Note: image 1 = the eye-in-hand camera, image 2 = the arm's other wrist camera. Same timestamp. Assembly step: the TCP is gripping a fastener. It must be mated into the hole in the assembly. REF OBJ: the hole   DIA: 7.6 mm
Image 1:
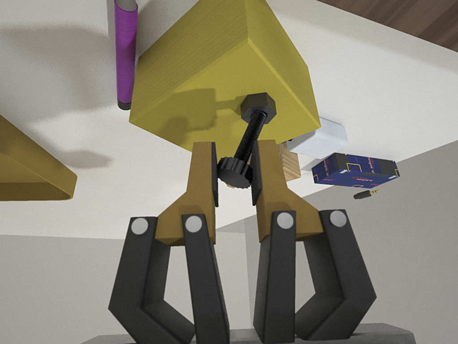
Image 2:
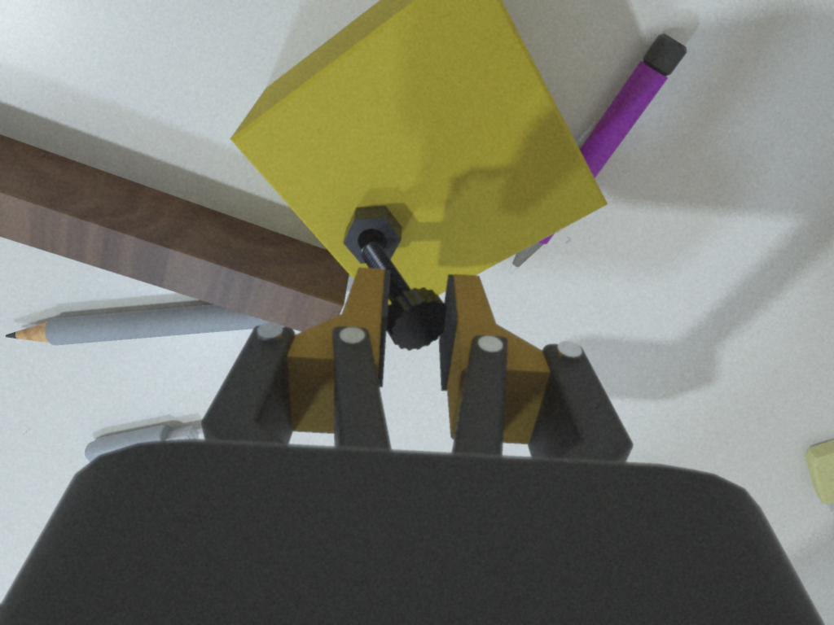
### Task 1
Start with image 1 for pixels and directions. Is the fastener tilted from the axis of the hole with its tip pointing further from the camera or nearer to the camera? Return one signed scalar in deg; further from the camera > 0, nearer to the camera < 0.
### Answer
7
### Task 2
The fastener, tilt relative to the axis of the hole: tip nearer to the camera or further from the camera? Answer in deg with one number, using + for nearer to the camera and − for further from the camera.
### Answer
-7
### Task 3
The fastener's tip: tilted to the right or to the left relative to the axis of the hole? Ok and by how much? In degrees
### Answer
24 degrees right
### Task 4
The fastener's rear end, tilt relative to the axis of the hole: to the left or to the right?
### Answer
left
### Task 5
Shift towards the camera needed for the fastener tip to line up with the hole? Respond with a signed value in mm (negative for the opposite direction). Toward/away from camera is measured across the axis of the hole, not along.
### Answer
-2
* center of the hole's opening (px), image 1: (258, 116)
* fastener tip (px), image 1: (260, 115)
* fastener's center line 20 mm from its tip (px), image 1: (243, 153)
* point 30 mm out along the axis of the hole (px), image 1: (265, 181)
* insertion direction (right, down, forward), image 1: [-0.04, -0.92, 0.40]
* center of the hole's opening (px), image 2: (372, 241)
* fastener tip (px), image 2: (371, 251)
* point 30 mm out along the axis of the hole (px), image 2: (363, 310)
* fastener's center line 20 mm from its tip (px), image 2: (400, 295)
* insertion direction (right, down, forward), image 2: [0.00, -0.60, 0.80]
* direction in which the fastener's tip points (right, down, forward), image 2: [-0.41, -0.60, 0.69]
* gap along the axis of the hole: 1 mm
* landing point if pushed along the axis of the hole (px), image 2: (371, 248)
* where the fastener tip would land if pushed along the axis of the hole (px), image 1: (259, 113)
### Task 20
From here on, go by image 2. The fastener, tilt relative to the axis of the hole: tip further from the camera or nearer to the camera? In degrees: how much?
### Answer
1 degree nearer
